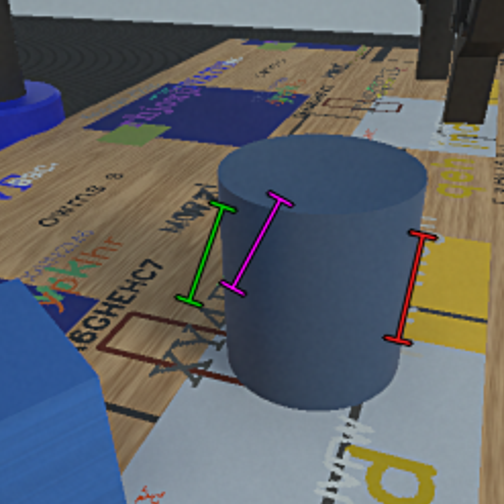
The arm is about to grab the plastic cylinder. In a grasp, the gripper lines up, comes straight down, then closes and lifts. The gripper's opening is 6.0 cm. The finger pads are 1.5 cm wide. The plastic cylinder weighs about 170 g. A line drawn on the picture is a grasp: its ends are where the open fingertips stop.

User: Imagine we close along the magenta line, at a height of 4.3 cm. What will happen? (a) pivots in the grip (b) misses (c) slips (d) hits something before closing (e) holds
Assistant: e
